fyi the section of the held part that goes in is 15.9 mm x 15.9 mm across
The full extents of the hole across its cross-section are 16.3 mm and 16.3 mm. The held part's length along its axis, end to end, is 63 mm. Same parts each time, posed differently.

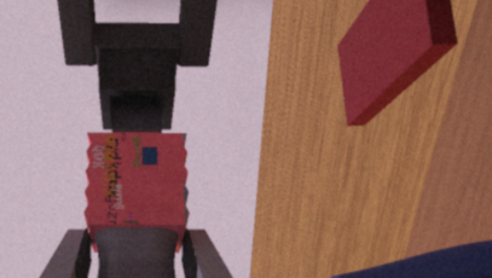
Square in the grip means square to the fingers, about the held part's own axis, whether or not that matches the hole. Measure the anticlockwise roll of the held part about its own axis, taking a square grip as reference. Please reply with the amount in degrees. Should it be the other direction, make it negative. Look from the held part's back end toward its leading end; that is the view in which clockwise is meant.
0
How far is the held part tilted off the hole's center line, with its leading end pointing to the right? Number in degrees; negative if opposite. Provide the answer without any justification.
0
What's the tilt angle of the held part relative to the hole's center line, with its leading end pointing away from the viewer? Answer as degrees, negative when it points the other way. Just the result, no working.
0
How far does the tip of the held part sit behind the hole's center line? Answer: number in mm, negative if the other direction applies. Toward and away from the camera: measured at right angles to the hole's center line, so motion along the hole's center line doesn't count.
0.0
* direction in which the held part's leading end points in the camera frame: [0.00, -0.93, 0.37]

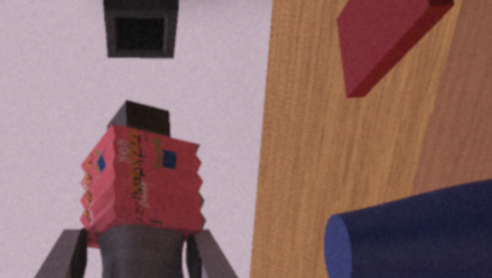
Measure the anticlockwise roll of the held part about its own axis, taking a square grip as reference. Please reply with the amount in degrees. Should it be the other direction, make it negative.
-25
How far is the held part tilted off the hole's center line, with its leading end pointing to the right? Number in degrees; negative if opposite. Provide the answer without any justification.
-2
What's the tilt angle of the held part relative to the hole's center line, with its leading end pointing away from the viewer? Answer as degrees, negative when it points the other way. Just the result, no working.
1
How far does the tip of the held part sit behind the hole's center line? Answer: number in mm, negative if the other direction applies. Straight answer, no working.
5.2
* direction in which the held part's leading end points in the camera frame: [-0.03, -0.92, 0.38]

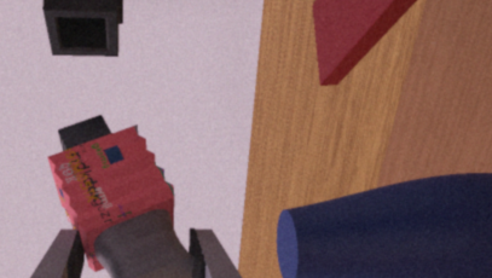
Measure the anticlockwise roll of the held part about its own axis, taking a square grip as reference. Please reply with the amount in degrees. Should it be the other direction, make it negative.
3
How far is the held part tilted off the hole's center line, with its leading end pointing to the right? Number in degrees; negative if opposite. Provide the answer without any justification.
-22
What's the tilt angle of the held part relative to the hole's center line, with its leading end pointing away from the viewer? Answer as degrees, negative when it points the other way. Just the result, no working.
16
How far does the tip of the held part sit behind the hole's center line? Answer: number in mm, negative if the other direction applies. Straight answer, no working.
10.4
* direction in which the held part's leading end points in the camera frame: [-0.41, -0.77, 0.49]

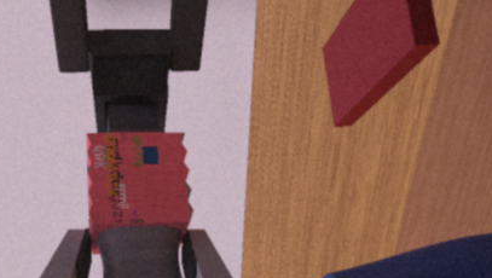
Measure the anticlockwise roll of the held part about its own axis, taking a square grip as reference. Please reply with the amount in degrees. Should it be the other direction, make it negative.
-4
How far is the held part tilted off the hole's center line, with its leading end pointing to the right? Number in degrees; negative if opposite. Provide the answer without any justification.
-2
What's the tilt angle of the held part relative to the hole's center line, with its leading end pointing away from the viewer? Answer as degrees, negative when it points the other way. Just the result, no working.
1
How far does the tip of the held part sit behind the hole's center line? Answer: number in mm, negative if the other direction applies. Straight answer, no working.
-2.3
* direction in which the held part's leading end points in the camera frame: [-0.07, -0.92, 0.39]

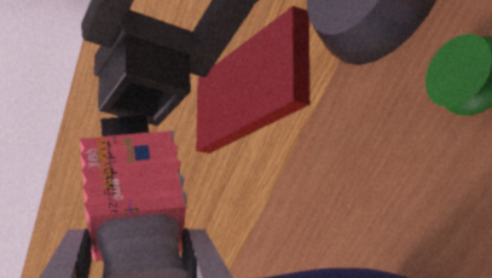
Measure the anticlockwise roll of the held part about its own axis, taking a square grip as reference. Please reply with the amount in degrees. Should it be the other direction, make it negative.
1
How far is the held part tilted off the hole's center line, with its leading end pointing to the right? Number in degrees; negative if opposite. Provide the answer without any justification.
-6
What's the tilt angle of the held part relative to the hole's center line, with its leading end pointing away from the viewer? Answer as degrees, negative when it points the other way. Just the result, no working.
13
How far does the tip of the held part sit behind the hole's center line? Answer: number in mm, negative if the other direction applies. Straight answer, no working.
5.0
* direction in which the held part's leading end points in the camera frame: [-0.12, -0.82, 0.57]

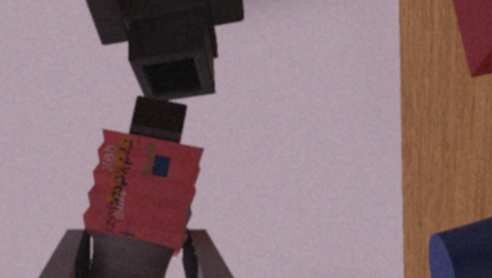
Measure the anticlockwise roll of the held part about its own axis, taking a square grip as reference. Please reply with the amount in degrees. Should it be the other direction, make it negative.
1
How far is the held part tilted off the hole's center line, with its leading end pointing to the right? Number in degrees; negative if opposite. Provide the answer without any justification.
12
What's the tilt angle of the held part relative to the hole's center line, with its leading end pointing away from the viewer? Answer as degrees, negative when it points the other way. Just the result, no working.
-12
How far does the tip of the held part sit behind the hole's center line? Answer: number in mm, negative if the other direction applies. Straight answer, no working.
-2.3
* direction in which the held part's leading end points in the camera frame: [0.20, -0.97, 0.17]

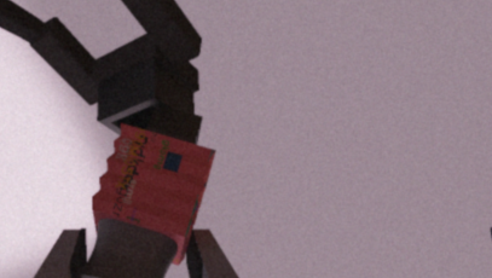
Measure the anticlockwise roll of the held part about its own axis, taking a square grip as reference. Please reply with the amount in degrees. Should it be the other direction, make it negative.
0
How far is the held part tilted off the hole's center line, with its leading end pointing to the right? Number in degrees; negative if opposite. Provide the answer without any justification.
18
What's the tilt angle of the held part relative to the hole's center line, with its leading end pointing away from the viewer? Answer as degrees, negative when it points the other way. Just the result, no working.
2
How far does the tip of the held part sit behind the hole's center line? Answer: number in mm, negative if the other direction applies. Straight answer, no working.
-5.4
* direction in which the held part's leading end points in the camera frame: [0.30, -0.88, 0.38]

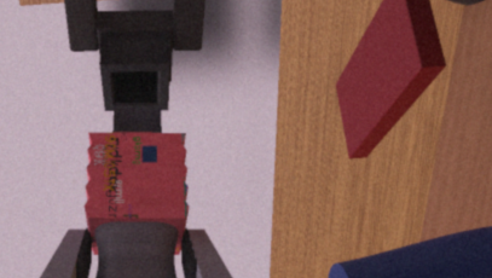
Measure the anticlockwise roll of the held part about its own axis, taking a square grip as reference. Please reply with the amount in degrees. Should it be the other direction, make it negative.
0
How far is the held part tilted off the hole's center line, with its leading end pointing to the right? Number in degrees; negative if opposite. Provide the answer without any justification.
0
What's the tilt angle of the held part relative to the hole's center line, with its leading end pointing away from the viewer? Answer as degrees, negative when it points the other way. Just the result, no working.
-1
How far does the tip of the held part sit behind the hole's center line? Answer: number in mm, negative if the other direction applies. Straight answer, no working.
-2.8
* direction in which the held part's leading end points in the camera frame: [0.00, -0.88, 0.47]
